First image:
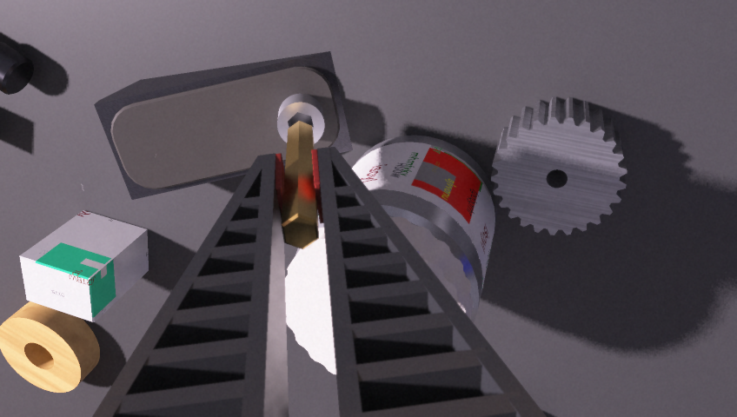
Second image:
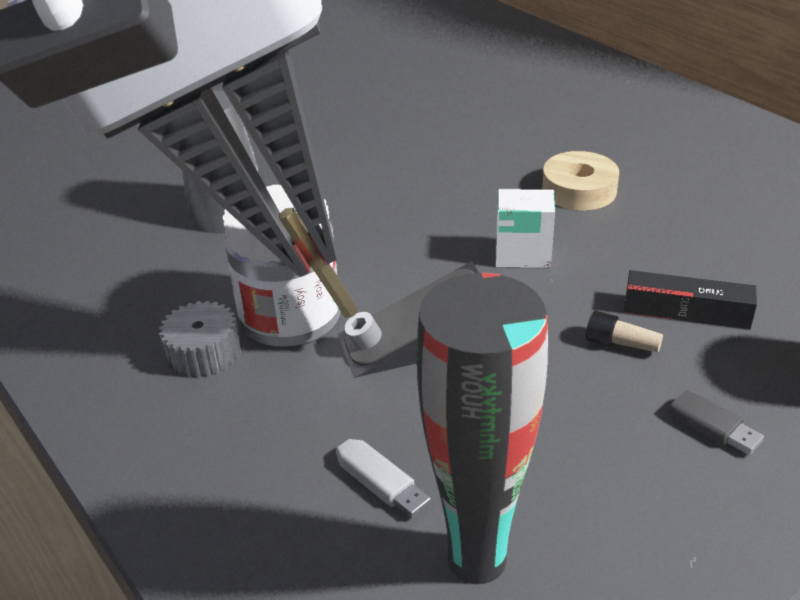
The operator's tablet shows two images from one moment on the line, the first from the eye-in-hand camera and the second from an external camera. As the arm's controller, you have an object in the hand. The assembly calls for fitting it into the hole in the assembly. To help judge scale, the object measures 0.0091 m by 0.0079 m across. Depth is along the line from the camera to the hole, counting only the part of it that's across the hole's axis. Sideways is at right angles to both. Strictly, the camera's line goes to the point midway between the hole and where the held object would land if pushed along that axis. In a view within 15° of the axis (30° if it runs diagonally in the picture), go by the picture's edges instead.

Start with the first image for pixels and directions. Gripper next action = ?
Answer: Roll the object 6.4° anticlockwise, as seen from its tail end. Then push it straight in.
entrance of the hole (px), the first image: [300, 125]
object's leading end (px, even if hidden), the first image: [300, 133]
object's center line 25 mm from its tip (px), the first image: [300, 159]
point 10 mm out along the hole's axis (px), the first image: [300, 134]
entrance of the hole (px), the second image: [358, 323]
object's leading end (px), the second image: [351, 312]
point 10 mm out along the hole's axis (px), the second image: [350, 311]
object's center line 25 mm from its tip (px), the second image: [330, 280]
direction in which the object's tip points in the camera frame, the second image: [0.39, 0.65, 0.65]
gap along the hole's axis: 9 mm
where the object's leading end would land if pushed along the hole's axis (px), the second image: [358, 323]
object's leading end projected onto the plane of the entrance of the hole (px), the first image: [301, 125]
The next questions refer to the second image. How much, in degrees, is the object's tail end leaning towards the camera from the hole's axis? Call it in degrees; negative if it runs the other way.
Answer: 0.0
